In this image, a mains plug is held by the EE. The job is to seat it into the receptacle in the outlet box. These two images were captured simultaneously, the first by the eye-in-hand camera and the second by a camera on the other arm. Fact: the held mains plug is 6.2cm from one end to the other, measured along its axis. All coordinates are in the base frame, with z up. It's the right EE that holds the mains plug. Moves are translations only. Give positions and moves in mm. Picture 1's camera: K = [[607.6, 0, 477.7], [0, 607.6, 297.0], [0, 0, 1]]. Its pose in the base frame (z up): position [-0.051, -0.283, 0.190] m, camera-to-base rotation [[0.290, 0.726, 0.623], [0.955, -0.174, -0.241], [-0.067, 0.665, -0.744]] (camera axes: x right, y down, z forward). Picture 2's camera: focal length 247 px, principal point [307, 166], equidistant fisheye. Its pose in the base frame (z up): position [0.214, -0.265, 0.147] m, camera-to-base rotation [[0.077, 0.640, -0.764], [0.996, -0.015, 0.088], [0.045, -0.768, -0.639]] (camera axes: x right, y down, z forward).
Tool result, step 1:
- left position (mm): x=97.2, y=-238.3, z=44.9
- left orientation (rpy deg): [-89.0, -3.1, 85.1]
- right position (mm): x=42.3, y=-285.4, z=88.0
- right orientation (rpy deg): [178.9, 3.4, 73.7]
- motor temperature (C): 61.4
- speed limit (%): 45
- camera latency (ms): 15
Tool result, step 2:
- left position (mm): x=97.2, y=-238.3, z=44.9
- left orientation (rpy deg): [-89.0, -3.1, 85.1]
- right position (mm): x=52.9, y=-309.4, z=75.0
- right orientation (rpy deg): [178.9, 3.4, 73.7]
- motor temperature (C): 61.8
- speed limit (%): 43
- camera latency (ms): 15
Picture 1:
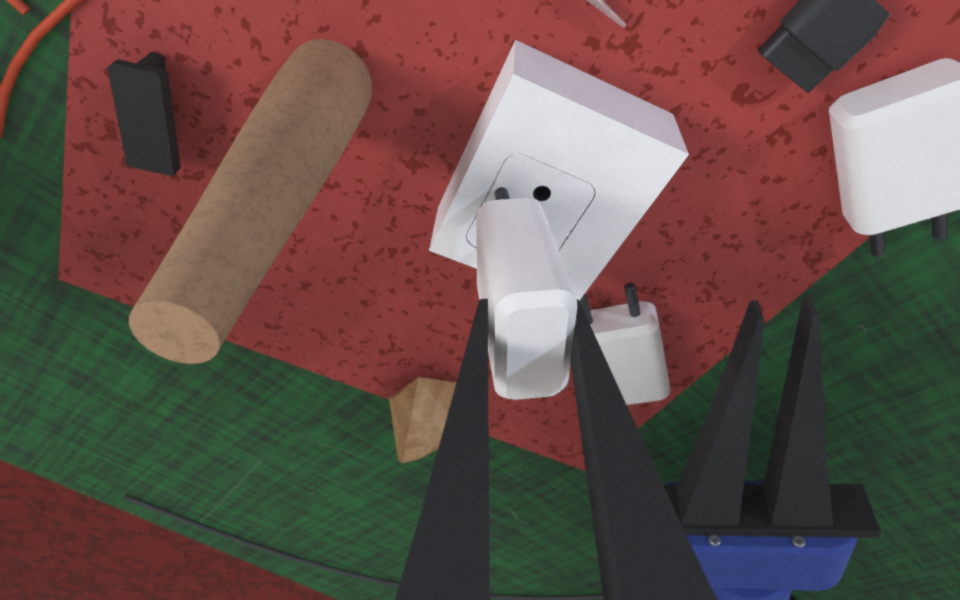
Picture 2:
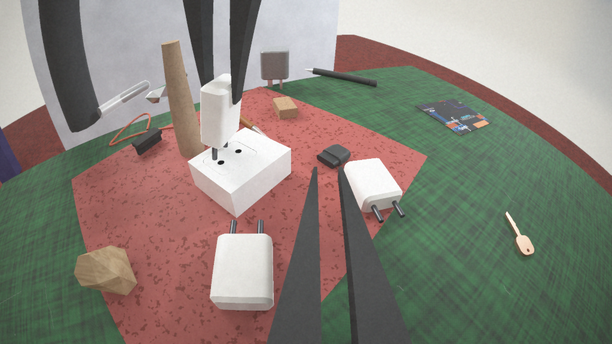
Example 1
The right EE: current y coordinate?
-309.4 mm
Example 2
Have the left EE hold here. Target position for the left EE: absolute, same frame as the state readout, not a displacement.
x=97.2, y=-238.3, z=44.9
